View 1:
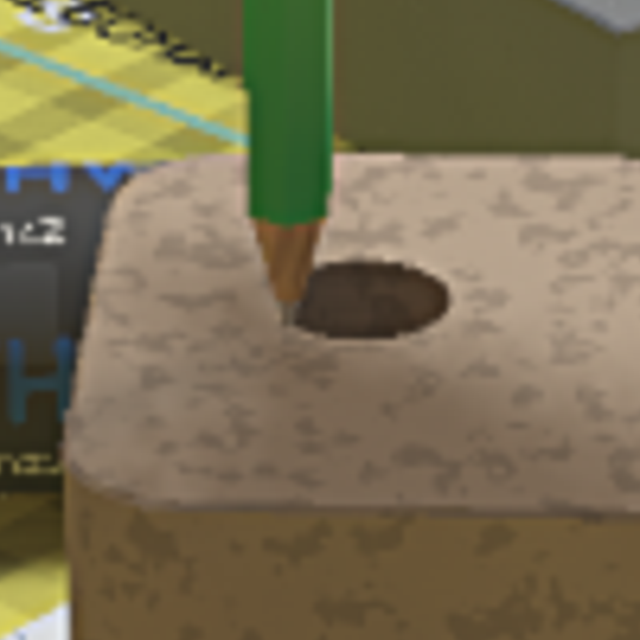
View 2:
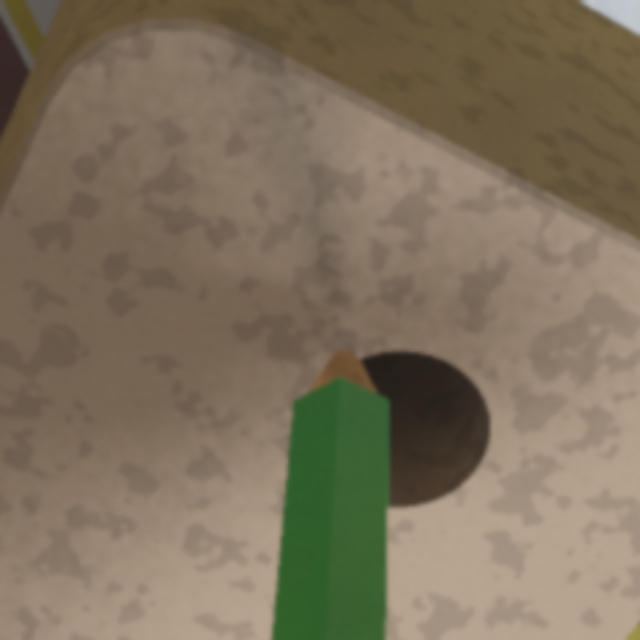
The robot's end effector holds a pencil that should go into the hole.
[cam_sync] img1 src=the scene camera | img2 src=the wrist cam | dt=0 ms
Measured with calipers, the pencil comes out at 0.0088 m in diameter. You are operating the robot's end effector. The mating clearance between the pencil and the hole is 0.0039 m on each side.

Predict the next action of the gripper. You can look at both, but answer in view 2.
Shift the pencil 4 mm to the right and 10 mm further from the camera. Then push it straight in.
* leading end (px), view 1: [288, 325]
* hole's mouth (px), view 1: [362, 299]
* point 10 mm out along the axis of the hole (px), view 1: [361, 203]
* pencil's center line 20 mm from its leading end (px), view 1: [288, 131]
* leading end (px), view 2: [345, 345]
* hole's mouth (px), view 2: [398, 432]
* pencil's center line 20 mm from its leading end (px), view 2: [339, 476]
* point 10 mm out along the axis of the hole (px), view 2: [402, 495]
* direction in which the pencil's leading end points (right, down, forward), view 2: [0.03, -0.63, 0.77]
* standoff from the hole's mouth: 2 mm
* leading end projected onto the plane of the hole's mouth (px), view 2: [345, 335]
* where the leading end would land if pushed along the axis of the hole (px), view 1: [288, 342]
